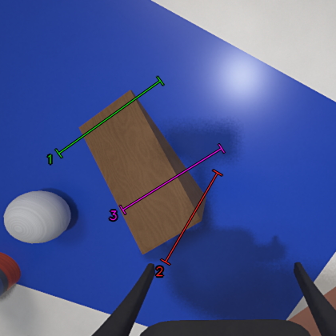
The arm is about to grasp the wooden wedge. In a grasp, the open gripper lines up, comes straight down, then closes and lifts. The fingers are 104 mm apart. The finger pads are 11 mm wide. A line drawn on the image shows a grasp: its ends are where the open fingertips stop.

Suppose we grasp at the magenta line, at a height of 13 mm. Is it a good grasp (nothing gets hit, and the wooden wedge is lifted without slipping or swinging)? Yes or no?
Yes
